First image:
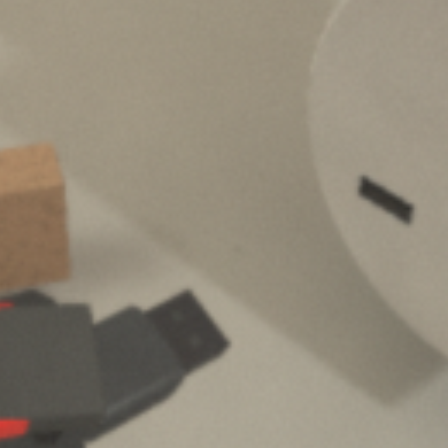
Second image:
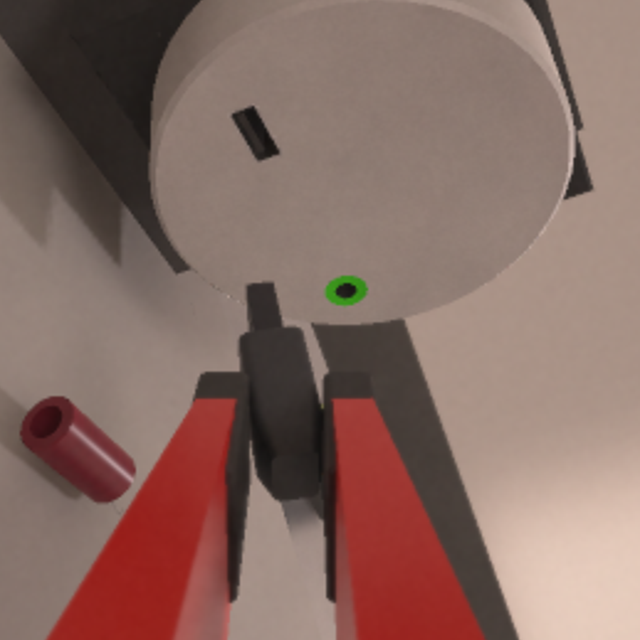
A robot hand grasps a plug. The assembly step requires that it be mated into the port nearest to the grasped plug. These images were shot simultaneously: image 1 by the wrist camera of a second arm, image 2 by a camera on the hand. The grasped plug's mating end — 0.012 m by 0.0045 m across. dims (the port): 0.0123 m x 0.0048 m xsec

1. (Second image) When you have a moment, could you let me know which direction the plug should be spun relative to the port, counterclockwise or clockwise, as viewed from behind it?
Counterclockwise

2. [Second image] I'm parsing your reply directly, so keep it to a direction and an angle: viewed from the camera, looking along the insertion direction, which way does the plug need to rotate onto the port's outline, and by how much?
counterclockwise 23°

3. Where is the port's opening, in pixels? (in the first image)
[385, 199]

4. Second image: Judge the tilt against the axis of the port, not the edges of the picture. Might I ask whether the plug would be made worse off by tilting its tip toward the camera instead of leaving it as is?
No

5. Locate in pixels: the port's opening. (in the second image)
[255, 134]

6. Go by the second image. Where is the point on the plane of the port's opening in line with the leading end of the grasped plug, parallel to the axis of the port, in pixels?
[251, 134]

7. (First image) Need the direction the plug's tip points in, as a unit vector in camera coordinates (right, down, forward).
[0.76, -0.38, 0.53]

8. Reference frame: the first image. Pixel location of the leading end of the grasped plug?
[205, 322]

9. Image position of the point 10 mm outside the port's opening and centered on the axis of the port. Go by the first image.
[349, 224]

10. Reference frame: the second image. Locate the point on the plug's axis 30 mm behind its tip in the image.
[290, 449]

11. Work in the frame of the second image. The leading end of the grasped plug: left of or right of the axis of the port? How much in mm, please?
Left, 0.8 mm

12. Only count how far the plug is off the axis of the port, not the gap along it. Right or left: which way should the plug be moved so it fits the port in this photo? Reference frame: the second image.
right

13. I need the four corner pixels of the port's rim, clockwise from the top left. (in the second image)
[229, 114], [253, 105], [281, 153], [257, 162]

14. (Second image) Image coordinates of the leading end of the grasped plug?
[260, 309]

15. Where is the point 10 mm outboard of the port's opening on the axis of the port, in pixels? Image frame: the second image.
[257, 168]

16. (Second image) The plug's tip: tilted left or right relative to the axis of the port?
Left

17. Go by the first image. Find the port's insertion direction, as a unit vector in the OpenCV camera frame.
[0.75, -0.48, 0.46]

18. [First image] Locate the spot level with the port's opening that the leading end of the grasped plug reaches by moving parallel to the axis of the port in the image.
[383, 202]

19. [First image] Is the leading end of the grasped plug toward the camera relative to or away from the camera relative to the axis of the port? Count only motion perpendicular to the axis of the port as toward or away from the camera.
Away
